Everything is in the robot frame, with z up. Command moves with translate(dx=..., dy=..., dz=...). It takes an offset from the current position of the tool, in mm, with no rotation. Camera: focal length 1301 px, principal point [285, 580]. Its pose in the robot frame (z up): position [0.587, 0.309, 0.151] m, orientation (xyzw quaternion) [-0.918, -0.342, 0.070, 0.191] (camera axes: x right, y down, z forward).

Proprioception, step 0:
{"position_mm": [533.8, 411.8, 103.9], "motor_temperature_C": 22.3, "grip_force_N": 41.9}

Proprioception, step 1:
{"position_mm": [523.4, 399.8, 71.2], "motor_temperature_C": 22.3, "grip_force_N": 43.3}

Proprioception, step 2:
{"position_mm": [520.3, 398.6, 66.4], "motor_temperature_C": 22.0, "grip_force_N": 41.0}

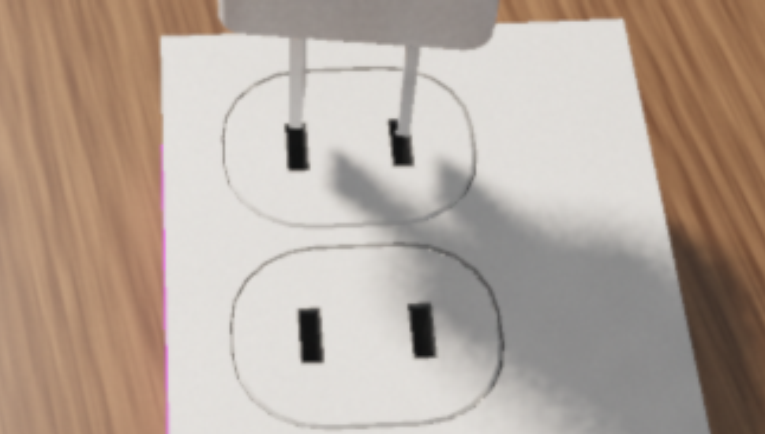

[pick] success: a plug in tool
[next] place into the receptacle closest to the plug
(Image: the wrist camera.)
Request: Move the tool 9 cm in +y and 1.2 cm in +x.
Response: translate(dx=12.0, dy=90.0, dz=0.0)
